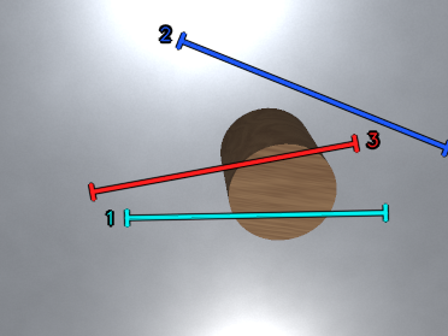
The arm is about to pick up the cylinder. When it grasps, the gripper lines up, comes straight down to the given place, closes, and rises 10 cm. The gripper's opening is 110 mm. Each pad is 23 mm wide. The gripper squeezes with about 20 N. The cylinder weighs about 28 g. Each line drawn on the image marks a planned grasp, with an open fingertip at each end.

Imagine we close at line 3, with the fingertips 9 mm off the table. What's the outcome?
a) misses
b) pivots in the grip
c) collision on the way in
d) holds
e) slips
d
